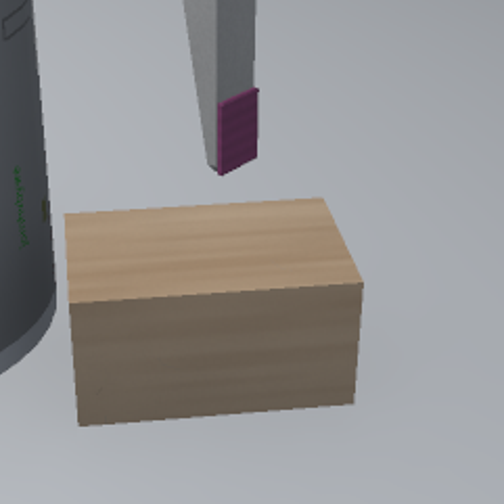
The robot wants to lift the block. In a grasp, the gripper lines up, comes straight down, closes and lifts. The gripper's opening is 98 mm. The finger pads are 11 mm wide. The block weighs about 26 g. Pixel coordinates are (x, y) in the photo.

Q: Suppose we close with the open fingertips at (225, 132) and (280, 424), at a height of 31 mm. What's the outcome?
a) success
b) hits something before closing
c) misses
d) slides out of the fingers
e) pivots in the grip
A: c
